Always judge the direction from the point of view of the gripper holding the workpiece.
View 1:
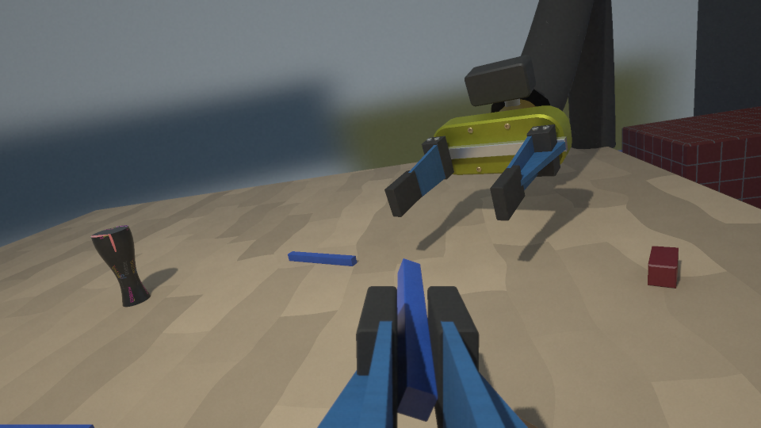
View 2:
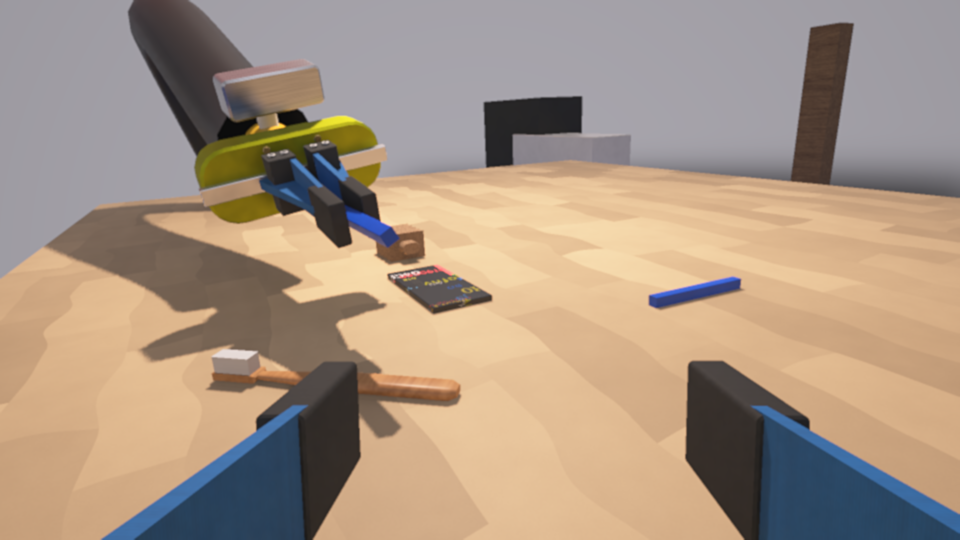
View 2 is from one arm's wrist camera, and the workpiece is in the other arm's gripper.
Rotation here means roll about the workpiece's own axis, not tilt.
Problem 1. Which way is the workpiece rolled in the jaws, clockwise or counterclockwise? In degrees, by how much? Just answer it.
20 degrees clockwise

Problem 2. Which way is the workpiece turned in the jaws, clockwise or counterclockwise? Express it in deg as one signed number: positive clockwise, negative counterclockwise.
20
